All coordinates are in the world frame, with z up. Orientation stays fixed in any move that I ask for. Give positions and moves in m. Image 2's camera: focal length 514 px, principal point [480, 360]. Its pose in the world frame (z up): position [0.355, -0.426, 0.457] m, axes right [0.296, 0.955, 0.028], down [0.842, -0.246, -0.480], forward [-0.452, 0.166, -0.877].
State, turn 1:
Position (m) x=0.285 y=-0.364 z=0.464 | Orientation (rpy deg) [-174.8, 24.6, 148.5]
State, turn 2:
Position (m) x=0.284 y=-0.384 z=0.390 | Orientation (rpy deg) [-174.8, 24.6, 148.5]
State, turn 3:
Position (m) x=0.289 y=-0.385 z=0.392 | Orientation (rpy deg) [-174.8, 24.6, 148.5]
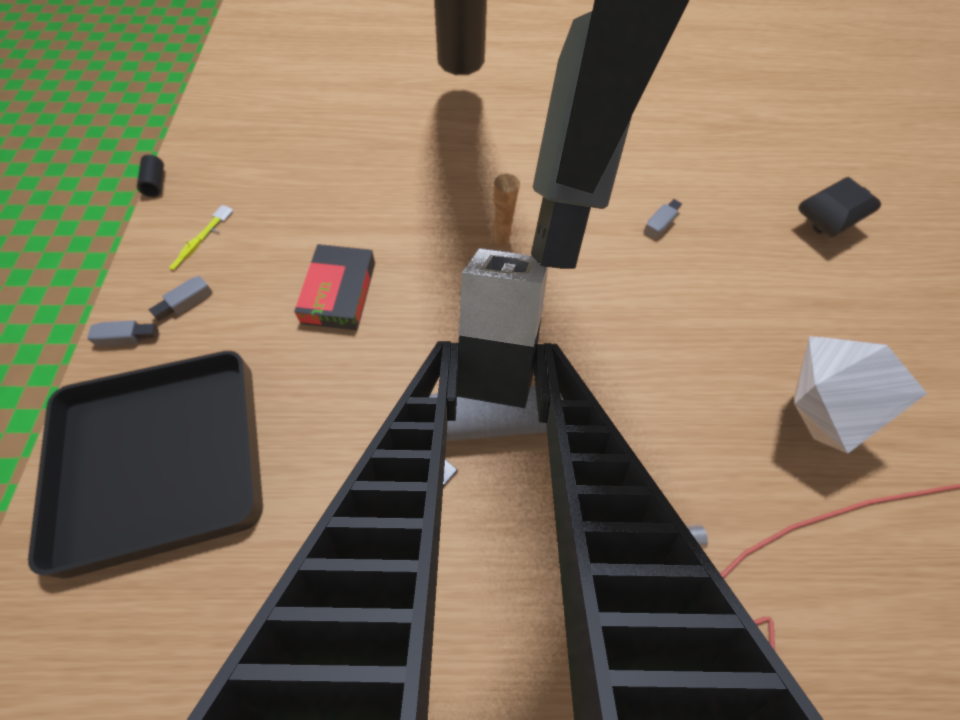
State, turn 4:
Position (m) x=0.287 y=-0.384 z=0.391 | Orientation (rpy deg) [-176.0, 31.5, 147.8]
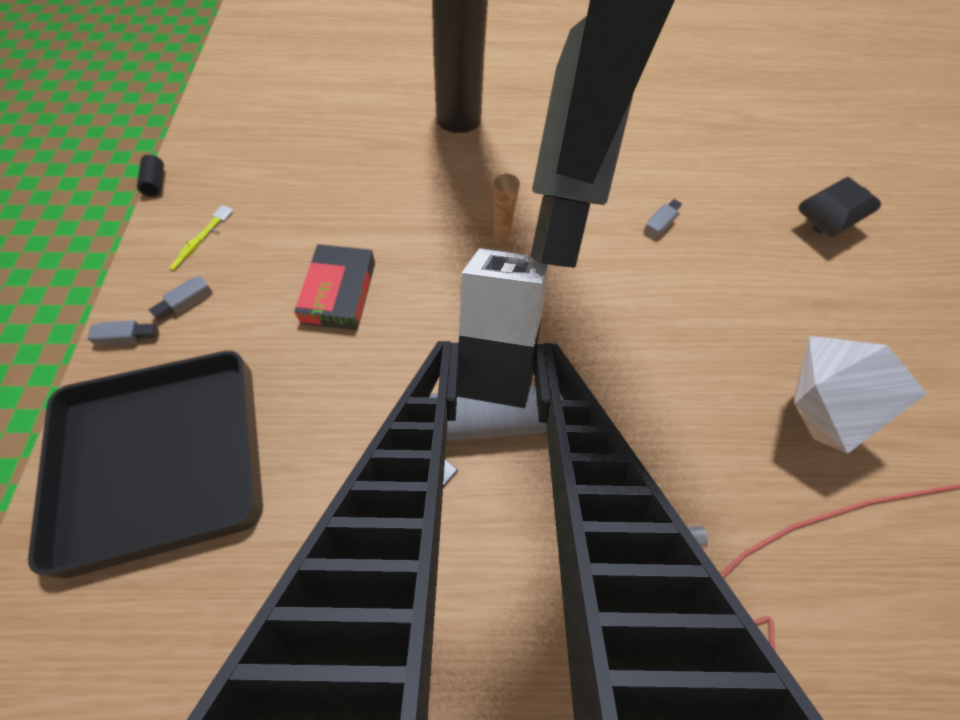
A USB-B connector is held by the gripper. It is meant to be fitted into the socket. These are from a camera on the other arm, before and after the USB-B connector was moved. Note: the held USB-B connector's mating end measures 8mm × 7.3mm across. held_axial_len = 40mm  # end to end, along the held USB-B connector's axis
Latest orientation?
[-176.0, 31.5, 147.8]
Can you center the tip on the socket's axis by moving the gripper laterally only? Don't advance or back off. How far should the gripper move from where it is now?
x=-0.004 y=-0.008 z=-0.001
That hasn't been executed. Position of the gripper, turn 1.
x=0.285 y=-0.364 z=0.464
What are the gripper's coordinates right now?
x=0.287 y=-0.384 z=0.391
